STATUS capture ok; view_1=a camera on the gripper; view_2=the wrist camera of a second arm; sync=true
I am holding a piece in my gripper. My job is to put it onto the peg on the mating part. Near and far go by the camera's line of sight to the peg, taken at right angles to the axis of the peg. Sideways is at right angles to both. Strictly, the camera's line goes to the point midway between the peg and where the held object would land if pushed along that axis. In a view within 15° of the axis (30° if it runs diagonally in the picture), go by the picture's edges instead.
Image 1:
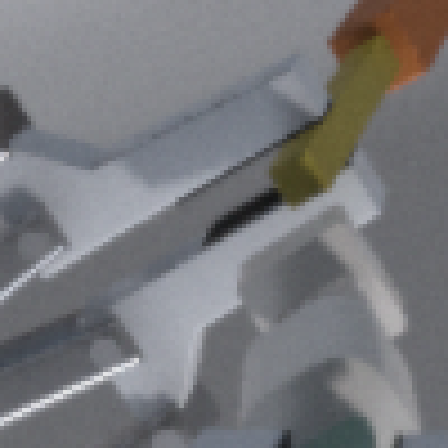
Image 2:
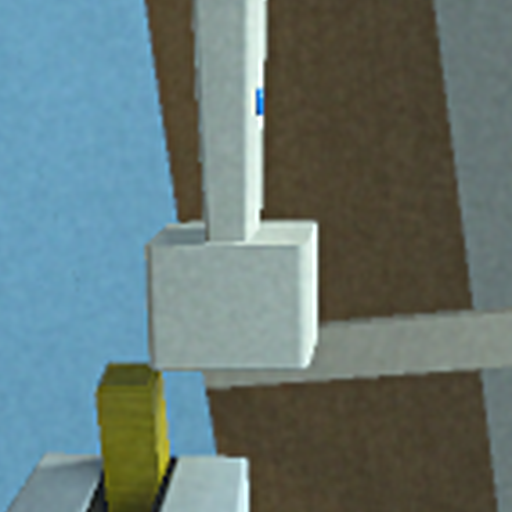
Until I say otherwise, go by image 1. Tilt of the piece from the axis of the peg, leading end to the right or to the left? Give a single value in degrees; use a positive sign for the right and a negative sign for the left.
-7
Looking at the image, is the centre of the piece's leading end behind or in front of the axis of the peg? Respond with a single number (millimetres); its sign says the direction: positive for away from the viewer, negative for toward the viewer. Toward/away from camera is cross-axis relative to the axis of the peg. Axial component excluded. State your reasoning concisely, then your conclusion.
Image 1: leading end at (320, 282), peg at (297, 181)
Image 2: leading end at (236, 352), peg at (128, 373)
Let g be the gap along the axis, d the offset away from image 1's camera, and s the offset to the right in image 1
s ≈ 8.5 mm
In image 1 it looks 8.8 mm out along the axis: 0.39 g + 0.92 d - 0.05 s = 8.8
In image 2 it looks 1.0 mm out along the axis: 0.88 g - 0.45 d + 0.14 s = 1.0
Solving: g = 4.0 mm, d = 8.3 mm
Answer: 8.3
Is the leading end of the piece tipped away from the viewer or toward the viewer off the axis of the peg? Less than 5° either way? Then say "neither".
Away
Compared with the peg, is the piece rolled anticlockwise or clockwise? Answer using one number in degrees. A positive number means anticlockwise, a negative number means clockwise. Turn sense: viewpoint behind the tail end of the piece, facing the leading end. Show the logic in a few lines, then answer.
Across its leading end, its midline runs from (269, 314) to (372, 250)
Matched to the peg, that would run from (269, 313) to (372, 251)
So it's rolled about 1° anticlockwise
Answer: 1
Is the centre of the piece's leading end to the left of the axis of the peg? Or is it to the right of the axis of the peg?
Right
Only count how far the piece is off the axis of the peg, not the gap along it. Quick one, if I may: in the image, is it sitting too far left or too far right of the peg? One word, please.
right
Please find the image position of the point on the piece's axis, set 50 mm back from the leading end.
(329, 416)
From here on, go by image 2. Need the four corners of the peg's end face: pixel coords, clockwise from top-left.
(109, 362), (155, 363), (147, 385), (100, 385)
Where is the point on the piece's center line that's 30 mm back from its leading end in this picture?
(230, 37)
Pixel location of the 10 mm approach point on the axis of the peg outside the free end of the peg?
(119, 283)
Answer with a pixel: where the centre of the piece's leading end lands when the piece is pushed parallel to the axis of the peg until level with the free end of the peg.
(238, 389)
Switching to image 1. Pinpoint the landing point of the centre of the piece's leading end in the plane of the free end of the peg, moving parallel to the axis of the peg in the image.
(326, 270)
